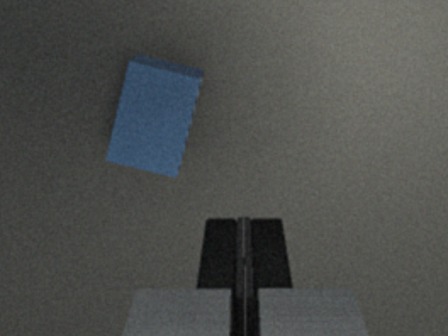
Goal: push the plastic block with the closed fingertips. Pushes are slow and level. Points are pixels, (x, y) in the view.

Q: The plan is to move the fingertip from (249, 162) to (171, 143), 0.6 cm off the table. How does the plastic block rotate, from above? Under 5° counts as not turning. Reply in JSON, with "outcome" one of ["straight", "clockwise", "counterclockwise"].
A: {"outcome": "clockwise"}
